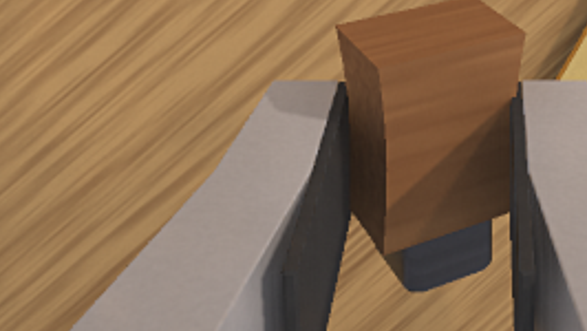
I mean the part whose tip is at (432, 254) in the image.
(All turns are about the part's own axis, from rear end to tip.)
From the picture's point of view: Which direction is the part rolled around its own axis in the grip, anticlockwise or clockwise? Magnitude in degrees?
anticlockwise, 29 deg
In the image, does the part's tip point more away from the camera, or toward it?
away
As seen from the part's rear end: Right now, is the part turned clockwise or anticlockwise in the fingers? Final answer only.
anticlockwise
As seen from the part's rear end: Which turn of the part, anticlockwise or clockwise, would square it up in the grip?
clockwise
